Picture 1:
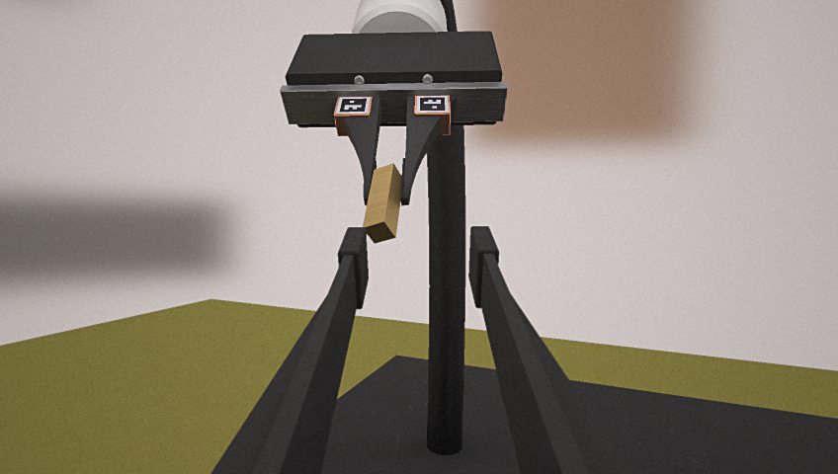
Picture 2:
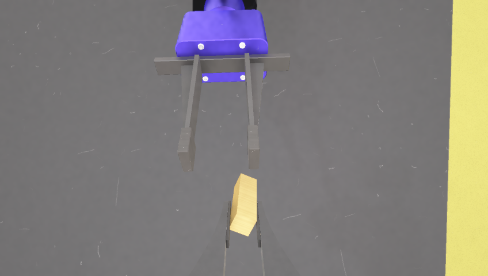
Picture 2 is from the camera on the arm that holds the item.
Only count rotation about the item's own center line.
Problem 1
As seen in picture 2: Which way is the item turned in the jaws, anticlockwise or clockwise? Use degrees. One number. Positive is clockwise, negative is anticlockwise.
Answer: 24
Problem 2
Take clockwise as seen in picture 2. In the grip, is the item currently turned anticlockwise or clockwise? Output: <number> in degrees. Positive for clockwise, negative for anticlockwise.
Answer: 24
